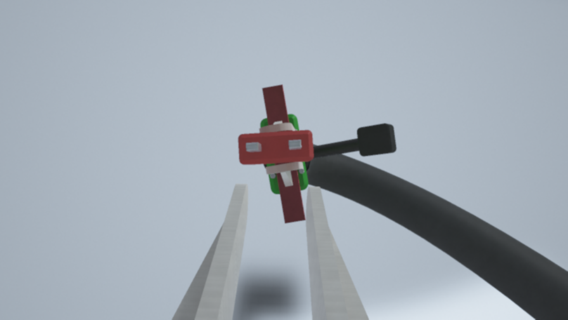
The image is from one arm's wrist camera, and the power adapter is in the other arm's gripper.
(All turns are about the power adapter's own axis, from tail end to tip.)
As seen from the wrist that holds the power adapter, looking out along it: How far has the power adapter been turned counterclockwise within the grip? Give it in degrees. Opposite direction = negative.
+6
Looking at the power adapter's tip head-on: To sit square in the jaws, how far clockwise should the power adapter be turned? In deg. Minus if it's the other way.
-6
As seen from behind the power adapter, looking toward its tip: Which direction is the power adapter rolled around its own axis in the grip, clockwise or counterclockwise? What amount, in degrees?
Counterclockwise, 6°
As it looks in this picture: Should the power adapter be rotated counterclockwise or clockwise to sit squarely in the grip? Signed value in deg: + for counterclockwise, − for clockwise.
+6
